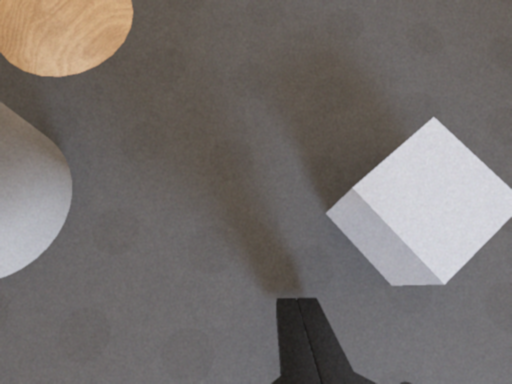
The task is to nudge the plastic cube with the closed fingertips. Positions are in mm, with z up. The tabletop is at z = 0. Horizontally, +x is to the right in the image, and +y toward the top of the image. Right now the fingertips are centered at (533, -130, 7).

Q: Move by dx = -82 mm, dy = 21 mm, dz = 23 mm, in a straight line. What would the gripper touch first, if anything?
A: Nothing
